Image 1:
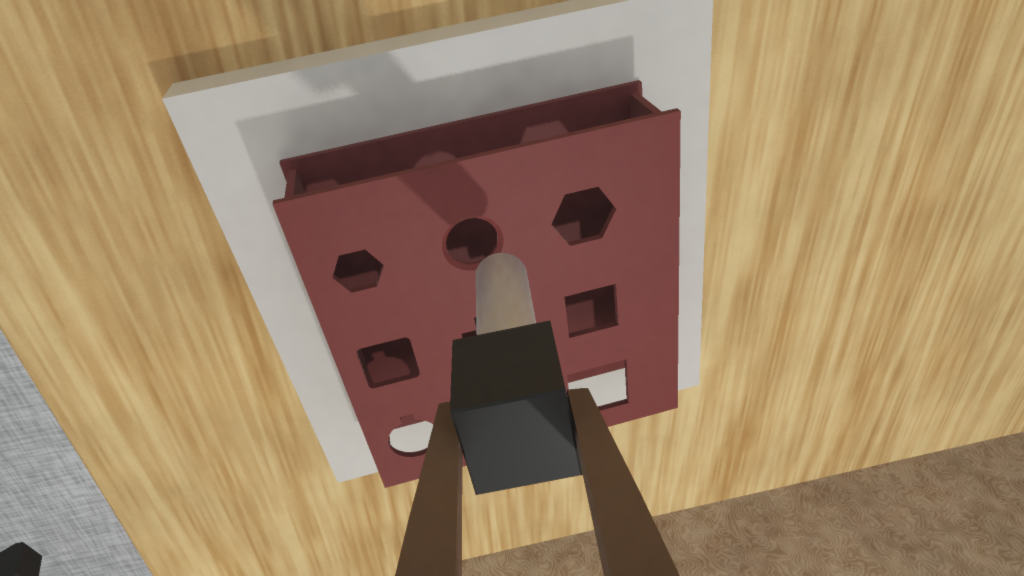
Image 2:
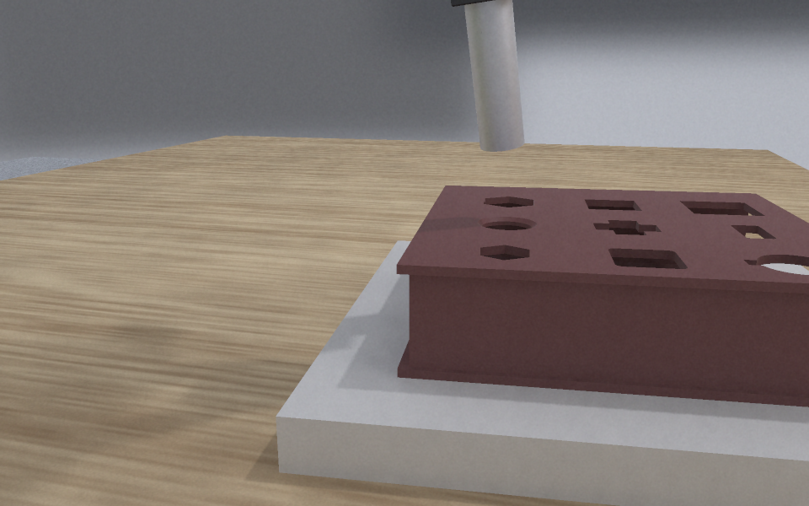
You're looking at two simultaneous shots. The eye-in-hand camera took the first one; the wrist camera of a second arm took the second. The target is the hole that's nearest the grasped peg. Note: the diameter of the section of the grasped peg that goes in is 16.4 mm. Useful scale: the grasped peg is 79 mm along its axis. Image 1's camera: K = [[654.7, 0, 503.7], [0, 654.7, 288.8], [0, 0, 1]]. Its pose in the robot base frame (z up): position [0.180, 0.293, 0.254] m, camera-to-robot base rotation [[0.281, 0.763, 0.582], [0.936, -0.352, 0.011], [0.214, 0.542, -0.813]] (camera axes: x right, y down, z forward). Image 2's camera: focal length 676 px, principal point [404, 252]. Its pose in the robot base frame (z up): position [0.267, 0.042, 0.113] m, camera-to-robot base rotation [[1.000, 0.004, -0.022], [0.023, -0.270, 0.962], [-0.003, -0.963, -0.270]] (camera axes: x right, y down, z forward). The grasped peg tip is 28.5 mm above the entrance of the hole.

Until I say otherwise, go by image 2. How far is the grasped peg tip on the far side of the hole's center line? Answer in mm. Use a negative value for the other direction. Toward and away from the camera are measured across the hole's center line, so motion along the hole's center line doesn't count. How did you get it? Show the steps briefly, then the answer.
Image 2: leading end at [502, 145], hole at [507, 223]
Image 1: leading end at [501, 276], hole at [472, 243]
Let g be the gap along the axis, d the offset away from image 2's camera, and s the offset to the right in image 2
s ≈ -2.8 mm
In image 2 it looks 28.8 mm out along the axis: 0.97 g + 0.23 d = 28.8
In image 1 it looks 4.9 mm across the axis (right is positive): 0.99 d - 0.11 s = 4.9
Solving: g = 28.6 mm, d = 4.6 mm
Answer: +4.6
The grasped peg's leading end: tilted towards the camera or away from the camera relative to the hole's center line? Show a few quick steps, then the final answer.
If it were straight, the grasped peg would be seen about 83° from end-on
It's seen about 75° from end-on
Its rear end leans 83 - 75 = 8° towards the camera, so its leading end points away from the camera
Answer: Away
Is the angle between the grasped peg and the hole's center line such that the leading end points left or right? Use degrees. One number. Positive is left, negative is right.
-7
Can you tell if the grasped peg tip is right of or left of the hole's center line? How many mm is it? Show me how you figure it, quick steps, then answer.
Leading end at [502, 145], hole at [507, 223]
Gap along the axis ≈ 28.5 mm
Pushed straight in, it lands at [499, 220]
Its miss has a component of 7.5 px left
Scale that way ≈ 2.66 px/mm
Offset = 7.5 / 2.66 = 2.8 mm
Answer: 2.8 mm left
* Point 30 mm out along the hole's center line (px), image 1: [489, 289]
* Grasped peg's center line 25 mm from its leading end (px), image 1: [505, 315]
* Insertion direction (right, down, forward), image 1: [-0.21, -0.54, 0.81]
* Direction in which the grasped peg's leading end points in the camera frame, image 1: [-0.05, -0.46, 0.88]
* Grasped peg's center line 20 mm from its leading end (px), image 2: [496, 91]
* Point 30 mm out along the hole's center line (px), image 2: [510, 142]
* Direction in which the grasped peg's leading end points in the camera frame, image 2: [0.15, 0.91, 0.38]
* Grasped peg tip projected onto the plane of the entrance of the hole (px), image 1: [484, 233]
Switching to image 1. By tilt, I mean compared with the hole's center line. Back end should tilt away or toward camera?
away
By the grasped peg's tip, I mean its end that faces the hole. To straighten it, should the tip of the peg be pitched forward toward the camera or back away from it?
The tip should be pitched forward toward the camera.
